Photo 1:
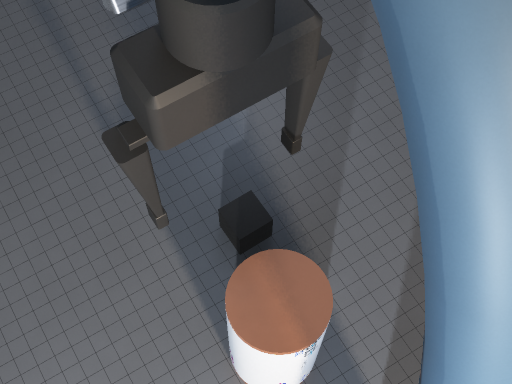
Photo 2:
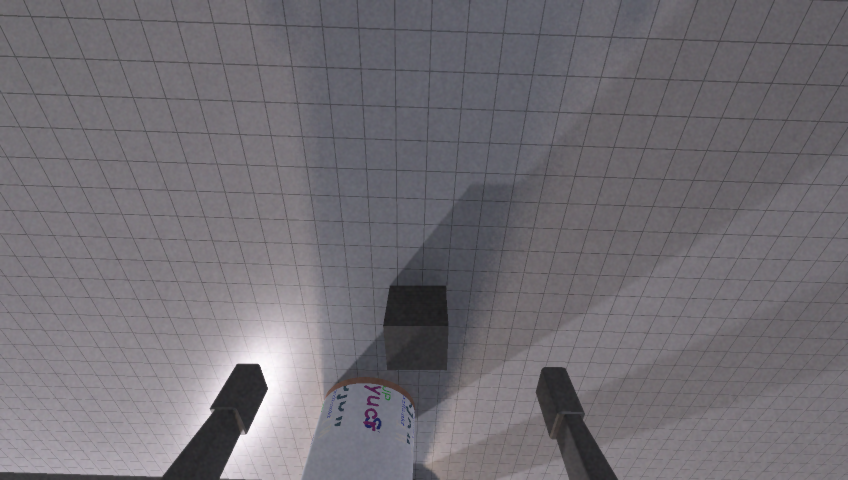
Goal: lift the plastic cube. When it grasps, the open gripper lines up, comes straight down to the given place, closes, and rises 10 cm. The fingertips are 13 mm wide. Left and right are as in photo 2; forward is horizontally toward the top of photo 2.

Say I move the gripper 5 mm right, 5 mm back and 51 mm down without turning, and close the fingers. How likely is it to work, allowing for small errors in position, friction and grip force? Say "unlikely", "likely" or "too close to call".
likely

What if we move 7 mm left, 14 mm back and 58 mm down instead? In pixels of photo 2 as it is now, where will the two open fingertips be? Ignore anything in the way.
(301, 306) and (492, 308)
